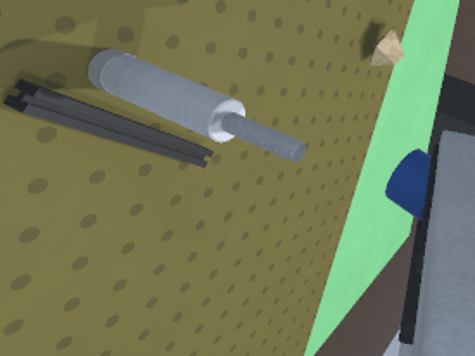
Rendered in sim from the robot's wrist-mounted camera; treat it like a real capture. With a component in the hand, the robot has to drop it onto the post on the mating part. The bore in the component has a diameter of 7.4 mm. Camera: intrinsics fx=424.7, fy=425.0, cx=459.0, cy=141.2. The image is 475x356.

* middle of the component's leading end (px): [403, 173]
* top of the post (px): [299, 152]
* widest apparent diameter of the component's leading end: 58 px
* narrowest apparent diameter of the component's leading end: 19 px
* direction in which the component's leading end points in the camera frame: [-0.82, -0.51, 0.26]
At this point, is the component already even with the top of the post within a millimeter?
no
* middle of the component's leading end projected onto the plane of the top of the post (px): [320, 137]
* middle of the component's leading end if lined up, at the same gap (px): [387, 191]
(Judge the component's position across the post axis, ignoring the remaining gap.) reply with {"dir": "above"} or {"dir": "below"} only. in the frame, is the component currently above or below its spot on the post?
{"dir": "above"}
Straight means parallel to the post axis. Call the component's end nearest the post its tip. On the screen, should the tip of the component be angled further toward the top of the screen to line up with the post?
No
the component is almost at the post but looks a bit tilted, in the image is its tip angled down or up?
its tip is angled up.
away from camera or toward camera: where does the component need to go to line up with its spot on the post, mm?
toward camera, 7 mm
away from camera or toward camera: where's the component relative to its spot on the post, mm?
away from camera, 7 mm
